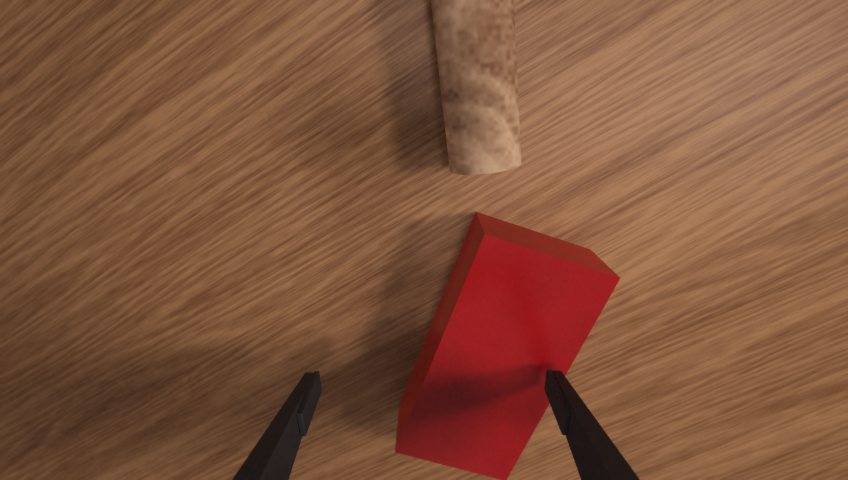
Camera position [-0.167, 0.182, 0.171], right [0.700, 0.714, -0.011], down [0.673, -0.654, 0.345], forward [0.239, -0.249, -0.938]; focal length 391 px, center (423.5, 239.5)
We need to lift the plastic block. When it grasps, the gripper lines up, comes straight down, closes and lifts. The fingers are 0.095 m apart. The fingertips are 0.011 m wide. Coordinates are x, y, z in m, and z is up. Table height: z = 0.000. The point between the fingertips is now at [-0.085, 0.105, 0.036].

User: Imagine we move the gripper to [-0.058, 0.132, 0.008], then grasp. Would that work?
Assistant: Yes

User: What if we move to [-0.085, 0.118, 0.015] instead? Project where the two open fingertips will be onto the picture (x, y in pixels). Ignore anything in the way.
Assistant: [350, 334] and [554, 332]
